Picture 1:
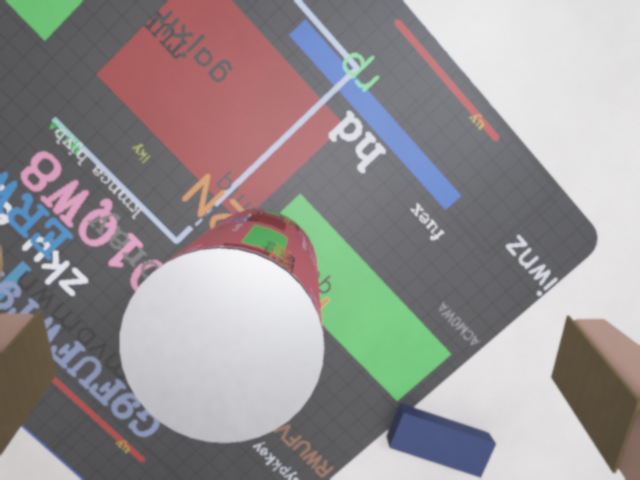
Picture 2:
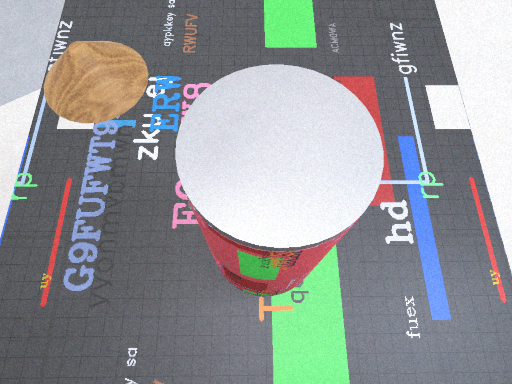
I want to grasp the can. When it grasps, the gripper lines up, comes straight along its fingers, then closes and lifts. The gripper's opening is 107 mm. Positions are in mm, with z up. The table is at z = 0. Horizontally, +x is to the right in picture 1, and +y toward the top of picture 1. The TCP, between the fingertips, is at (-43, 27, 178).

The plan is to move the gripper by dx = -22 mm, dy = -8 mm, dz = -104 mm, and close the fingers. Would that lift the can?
Yes.

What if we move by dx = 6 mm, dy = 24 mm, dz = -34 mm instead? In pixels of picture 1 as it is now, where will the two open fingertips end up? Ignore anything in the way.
(127, 210) and (525, 215)

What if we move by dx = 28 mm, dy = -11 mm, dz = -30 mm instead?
(214, 341) and (604, 344)

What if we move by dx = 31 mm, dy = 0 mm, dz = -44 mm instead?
(230, 288) and (589, 291)

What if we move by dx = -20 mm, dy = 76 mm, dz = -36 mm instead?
(15, 6) and (437, 16)
